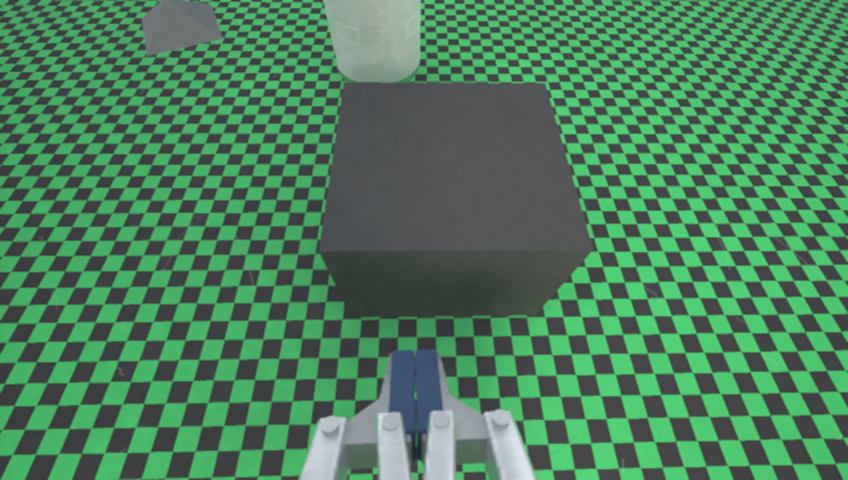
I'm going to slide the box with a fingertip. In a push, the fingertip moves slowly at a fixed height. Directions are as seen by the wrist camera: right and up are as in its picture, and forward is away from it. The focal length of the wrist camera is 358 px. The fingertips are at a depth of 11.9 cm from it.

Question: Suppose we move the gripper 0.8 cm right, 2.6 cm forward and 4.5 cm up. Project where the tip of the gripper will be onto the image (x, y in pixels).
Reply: [436, 229]

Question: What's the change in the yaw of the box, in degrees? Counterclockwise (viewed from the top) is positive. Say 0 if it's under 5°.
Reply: 0

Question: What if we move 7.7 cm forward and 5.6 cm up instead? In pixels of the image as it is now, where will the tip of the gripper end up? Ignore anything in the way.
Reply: [418, 212]

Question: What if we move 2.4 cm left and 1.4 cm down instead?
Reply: [341, 406]

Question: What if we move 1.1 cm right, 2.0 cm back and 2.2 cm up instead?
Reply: [451, 308]

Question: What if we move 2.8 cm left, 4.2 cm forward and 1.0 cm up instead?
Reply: [355, 309]

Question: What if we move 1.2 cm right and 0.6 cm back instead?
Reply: [452, 369]

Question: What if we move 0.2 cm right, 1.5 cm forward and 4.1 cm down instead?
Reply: [421, 459]

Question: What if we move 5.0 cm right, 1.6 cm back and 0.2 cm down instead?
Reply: [585, 389]
